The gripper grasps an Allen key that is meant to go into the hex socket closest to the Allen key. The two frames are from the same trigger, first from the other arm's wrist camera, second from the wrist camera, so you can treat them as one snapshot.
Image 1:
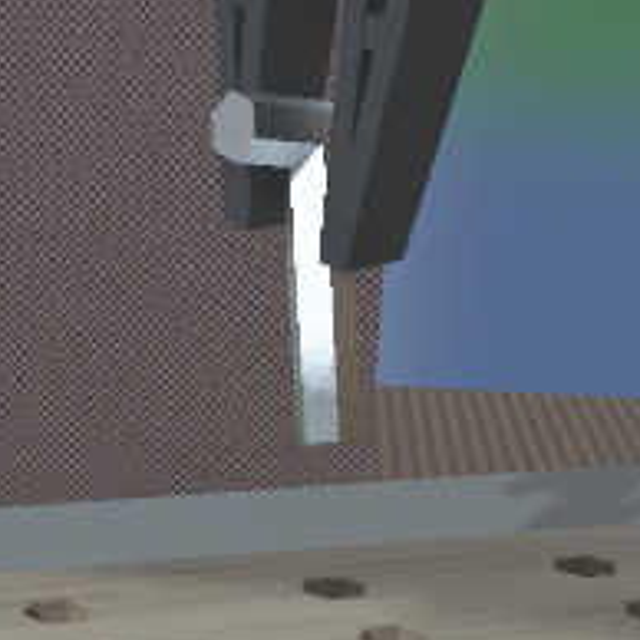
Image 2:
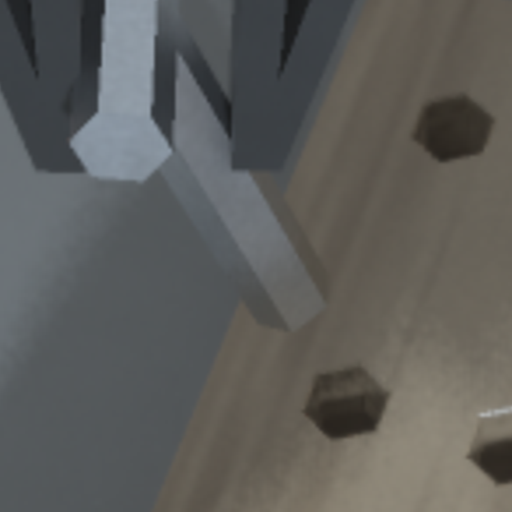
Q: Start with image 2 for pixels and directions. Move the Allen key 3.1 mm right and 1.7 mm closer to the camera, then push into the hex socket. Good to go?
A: Not yet. Tilt the Allen key's rear end 16 degrees right and 8 degrees closer to the camera, pivoting on its lower end. Twist it 21 degrees clockwise, as seen from its rear end. Then make that move, and guide it straight in.
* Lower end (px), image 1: (330, 446)
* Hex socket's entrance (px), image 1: (334, 587)
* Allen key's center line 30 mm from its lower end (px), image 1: (313, 137)
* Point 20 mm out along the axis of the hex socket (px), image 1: (348, 391)
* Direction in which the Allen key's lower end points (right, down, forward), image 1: [0.06, 0.99, 0.11]
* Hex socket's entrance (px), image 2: (346, 401)
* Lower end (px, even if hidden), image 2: (294, 301)
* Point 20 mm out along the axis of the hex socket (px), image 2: (330, 266)
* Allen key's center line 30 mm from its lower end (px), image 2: (130, 30)
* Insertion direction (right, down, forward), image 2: [0.15, 0.36, 0.92]
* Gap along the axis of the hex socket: 13.5 mm
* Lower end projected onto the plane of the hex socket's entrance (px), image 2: (307, 389)
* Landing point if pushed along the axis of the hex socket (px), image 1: (321, 576)

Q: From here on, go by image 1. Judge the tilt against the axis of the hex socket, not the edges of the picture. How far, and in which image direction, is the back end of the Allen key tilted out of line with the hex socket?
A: 7° to the left

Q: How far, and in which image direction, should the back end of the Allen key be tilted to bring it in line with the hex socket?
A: 7° to the right

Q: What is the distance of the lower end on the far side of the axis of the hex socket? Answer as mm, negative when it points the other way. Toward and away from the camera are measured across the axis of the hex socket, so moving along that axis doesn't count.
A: 3.2

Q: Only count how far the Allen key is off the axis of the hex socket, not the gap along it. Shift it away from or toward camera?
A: Toward
